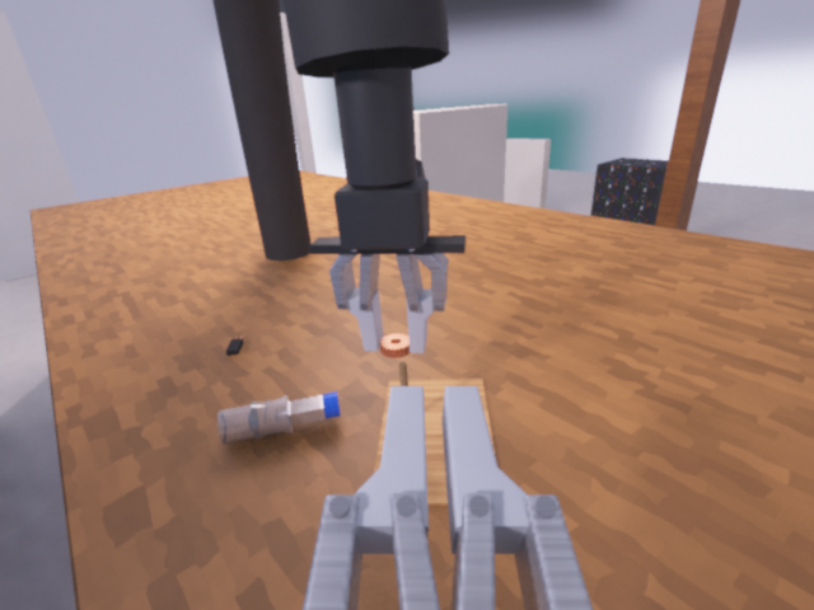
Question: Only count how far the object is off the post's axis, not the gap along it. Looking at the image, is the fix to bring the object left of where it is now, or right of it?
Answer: The fix is to bring it right.

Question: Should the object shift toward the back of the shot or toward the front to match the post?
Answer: Toward the front

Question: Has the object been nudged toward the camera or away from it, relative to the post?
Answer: Away from it

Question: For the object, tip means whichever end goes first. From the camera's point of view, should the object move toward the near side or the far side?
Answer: Toward the near side.
